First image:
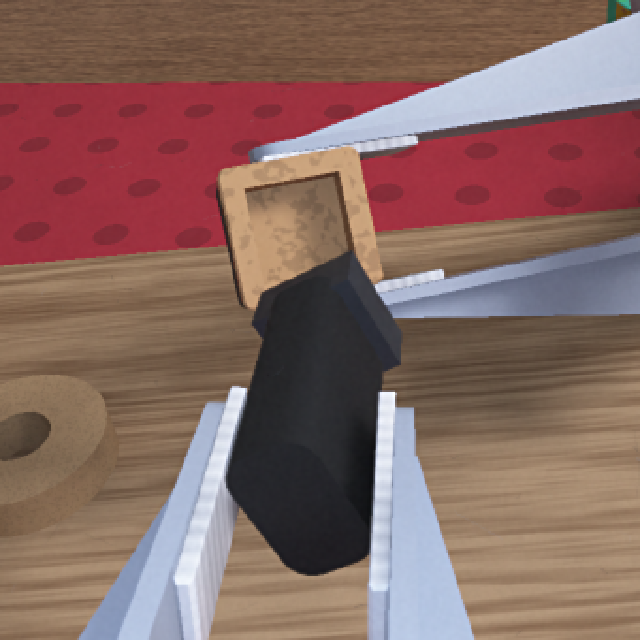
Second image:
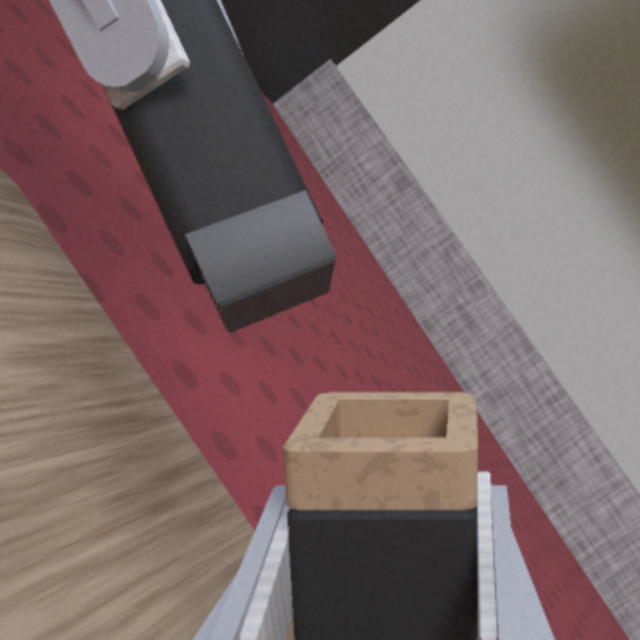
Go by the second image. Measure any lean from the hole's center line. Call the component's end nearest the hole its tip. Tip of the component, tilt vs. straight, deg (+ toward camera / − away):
23°
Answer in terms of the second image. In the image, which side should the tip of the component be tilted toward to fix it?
Left
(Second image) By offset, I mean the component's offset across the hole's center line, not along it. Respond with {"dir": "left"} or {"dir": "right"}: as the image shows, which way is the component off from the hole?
{"dir": "left"}
